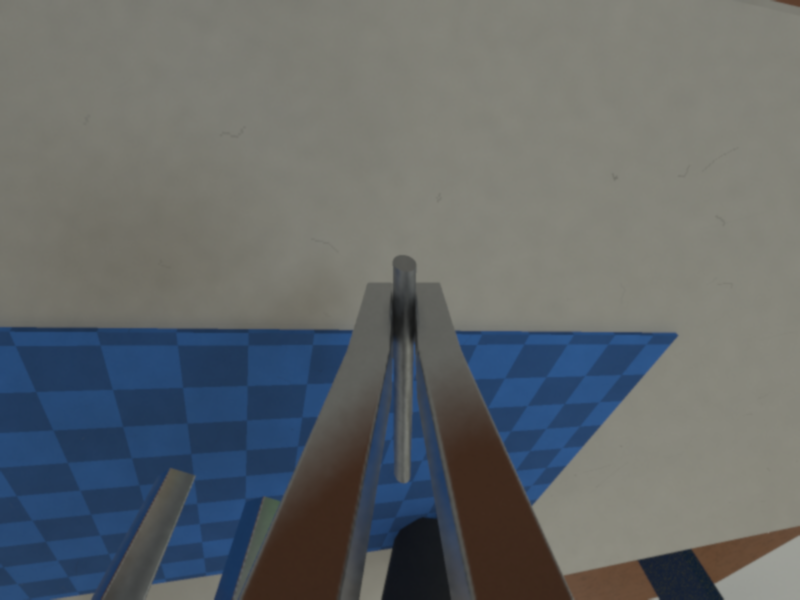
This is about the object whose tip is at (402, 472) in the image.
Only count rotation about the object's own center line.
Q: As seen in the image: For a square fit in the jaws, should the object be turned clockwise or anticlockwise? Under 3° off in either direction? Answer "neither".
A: clockwise
